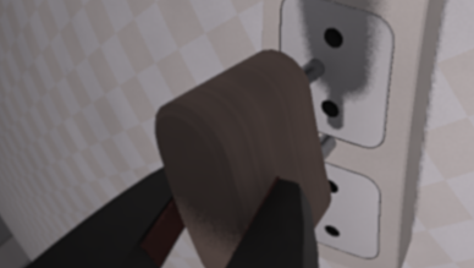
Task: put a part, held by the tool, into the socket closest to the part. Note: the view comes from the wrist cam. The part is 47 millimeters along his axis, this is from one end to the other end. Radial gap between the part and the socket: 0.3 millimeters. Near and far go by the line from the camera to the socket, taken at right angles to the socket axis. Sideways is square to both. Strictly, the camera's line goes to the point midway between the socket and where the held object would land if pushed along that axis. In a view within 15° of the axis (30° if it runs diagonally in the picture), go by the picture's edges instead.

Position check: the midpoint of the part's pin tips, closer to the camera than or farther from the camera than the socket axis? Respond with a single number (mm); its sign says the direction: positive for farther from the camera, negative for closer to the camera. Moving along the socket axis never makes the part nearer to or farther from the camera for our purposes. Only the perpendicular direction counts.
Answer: 6.5

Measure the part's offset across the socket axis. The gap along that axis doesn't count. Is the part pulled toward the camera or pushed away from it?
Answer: pushed
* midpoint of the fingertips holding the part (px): [245, 177]
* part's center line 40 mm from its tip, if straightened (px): [229, 213]
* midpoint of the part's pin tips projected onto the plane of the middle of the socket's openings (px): [327, 100]
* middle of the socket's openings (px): [331, 74]

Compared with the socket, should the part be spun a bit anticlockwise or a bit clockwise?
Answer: clockwise

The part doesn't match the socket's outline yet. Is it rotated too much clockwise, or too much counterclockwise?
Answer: It's rotated too much counterclockwise.
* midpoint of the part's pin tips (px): [323, 105]

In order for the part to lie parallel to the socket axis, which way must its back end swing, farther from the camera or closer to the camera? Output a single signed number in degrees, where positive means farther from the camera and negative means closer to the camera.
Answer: 5

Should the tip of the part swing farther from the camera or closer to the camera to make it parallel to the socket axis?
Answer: closer
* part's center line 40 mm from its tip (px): [228, 197]
